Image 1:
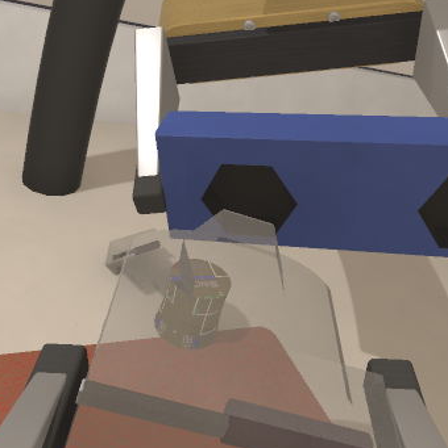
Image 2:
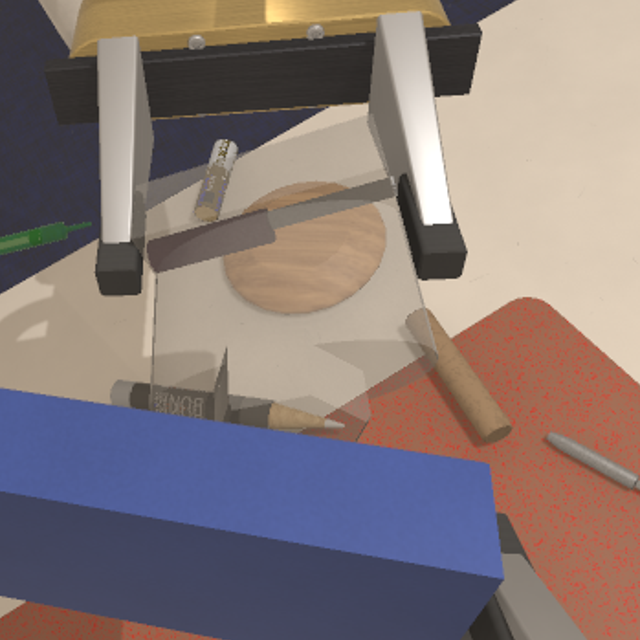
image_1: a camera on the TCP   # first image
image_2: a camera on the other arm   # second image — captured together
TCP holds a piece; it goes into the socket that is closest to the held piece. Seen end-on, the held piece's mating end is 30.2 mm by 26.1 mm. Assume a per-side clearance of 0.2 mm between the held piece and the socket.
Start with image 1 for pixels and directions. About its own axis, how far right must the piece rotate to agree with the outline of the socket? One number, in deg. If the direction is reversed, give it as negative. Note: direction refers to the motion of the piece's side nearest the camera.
-22

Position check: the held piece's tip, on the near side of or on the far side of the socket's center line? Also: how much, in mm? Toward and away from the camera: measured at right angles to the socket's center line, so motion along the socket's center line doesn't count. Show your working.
Image 1: tip at (233, 249), socket at (248, 201)
Image 2: tip at (291, 436), socket at (275, 504)
Let g be the gap along the axis, d the offset away from image 1's camera, and s the offset to the right in image 1
s ≈ -0.4 mm
In image 1 it looks 14.7 mm out along the axis: 0.58 g + 0.81 d = 14.7
In image 2 it looks 12.3 mm out along the axis: 0.89 g - 0.45 d - 0.1 s = 12.3
Solving: g = 16.9 mm, d = 6.1 mm
Answer: 6.1 mm to the far side

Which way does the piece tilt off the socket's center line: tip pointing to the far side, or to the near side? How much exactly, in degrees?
4 degrees to the far side

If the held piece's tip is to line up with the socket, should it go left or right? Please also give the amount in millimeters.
0.4 mm right

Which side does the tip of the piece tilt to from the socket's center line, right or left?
left

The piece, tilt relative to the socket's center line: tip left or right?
left
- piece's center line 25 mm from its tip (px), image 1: (230, 310)
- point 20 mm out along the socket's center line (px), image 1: (237, 241)
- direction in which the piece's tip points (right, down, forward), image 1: [0.02, -0.47, 0.88]
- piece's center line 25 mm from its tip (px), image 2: (280, 329)
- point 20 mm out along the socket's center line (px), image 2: (284, 403)
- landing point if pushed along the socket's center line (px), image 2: (284, 522)
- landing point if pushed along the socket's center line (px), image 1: (243, 216)
